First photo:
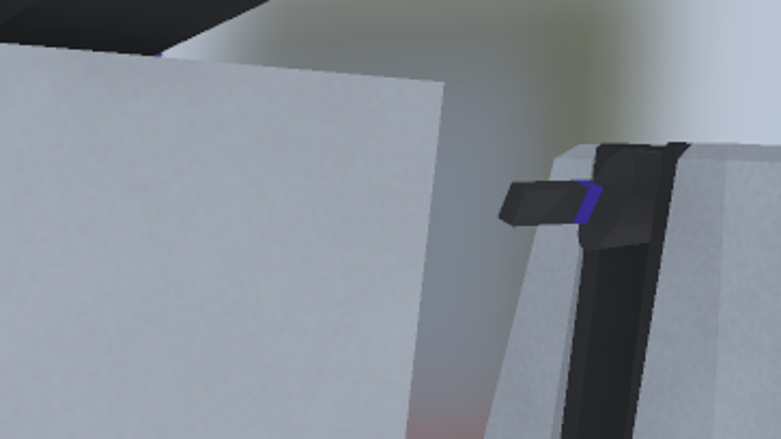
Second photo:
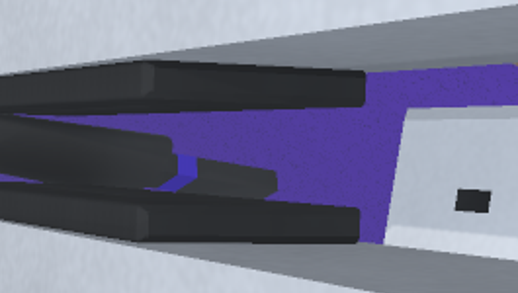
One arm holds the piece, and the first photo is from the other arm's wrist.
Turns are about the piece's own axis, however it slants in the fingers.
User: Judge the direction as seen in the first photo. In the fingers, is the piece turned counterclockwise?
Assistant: no
